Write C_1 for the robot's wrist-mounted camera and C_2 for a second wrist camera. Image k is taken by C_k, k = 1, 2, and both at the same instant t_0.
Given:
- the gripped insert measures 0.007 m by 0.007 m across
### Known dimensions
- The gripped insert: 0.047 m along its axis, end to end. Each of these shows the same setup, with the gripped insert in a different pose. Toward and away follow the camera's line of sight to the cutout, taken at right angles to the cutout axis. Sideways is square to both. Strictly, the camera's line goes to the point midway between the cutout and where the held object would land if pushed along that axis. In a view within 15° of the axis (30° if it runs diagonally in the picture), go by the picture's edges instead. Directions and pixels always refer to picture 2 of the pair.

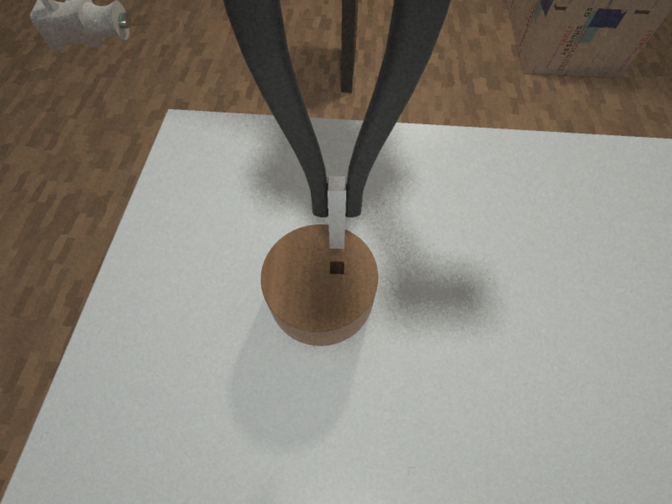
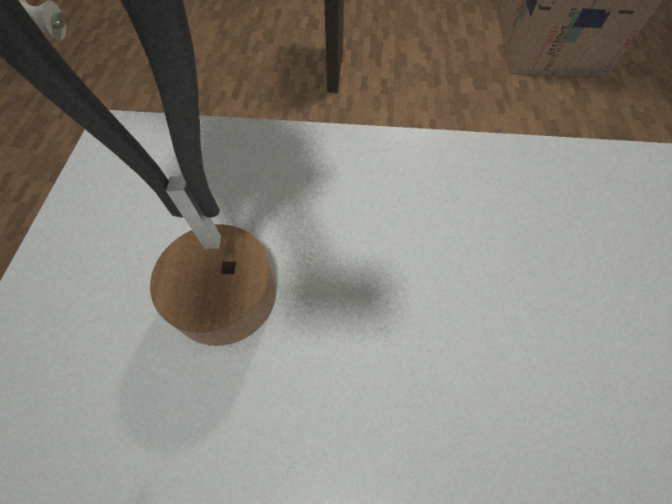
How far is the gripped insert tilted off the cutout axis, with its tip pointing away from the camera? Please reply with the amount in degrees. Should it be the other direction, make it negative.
0
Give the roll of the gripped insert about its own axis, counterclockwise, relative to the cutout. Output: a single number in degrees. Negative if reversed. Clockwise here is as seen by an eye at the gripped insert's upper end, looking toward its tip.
0
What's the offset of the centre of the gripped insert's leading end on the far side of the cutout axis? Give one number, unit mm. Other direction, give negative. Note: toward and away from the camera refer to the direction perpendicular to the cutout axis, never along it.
0.0
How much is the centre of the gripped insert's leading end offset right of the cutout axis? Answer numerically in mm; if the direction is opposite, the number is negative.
0.0
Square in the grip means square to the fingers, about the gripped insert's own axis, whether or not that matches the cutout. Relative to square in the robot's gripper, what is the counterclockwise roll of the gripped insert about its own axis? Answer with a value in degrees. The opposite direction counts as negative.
0
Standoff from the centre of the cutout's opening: 28.9 mm

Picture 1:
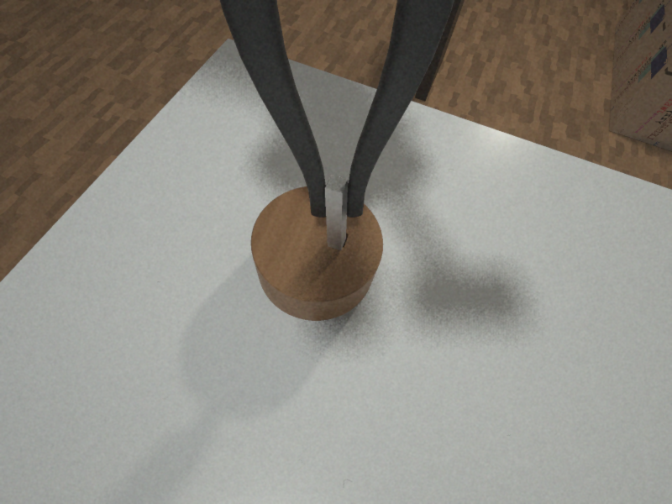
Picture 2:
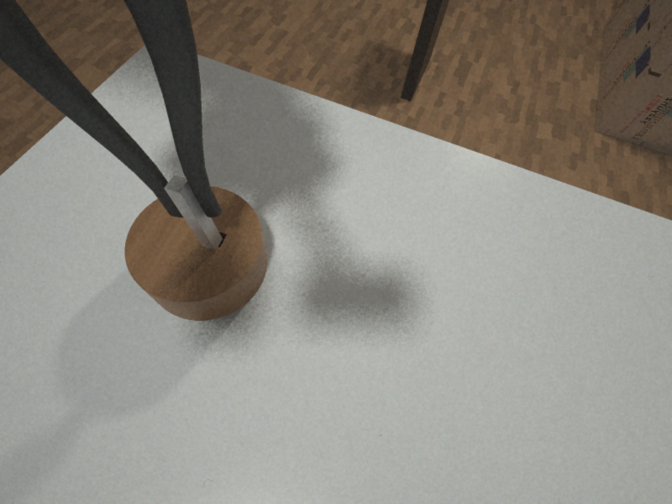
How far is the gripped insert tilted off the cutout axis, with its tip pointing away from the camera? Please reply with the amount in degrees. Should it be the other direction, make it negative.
-3
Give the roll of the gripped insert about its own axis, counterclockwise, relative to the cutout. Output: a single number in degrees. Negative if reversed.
-2
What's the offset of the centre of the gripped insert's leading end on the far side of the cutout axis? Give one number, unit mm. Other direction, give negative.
-2.0
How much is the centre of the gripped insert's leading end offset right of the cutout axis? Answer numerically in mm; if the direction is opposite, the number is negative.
-2.2
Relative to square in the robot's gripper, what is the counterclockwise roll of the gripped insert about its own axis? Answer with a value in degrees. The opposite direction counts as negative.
-20
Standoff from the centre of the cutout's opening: 0.4 mm
